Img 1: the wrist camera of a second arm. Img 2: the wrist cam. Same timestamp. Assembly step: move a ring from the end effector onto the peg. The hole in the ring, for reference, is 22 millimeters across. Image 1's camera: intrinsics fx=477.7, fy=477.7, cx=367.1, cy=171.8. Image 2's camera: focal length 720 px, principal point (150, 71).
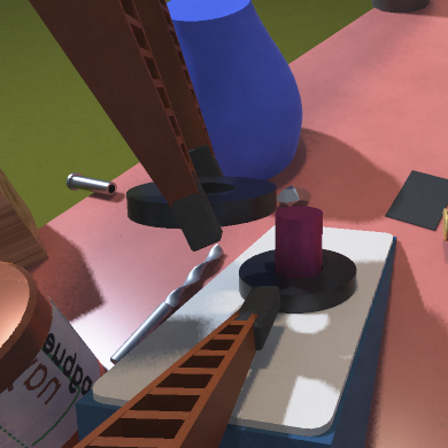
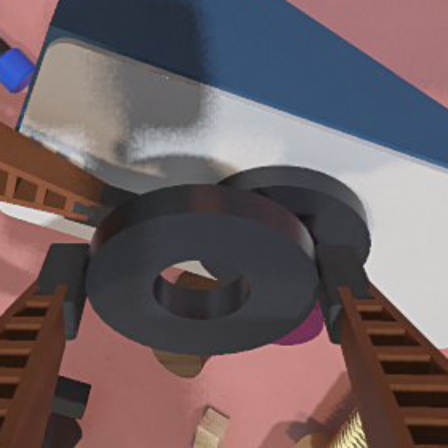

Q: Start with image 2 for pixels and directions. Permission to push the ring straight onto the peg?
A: No. Swing the ring's back end 3° left, pivoting on its leading end. Shift the ring 20.8 mm right and 37.6 mm to the far side. Then push it straight on.

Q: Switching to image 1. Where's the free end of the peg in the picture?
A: (299, 212)

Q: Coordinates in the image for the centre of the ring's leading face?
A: (205, 209)

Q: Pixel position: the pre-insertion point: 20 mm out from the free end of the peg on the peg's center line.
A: (299, 168)

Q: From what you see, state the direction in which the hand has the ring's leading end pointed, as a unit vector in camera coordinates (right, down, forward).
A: [-0.02, 0.99, 0.16]

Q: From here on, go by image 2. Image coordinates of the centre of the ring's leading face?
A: (200, 261)

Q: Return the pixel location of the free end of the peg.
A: (284, 323)

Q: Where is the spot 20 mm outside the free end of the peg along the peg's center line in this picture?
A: (287, 394)

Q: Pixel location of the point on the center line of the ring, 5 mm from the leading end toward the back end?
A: (201, 278)

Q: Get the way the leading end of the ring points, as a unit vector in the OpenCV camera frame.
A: [0.05, -0.61, 0.79]

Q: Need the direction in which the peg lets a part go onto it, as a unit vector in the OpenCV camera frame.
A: [0.10, -0.61, 0.78]

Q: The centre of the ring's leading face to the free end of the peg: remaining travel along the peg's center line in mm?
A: 8.9 mm

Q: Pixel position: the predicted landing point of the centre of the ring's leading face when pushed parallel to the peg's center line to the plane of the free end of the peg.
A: (202, 231)

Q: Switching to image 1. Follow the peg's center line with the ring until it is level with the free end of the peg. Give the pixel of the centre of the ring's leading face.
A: (206, 232)

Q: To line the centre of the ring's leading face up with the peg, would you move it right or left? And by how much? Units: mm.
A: 36.9 mm right
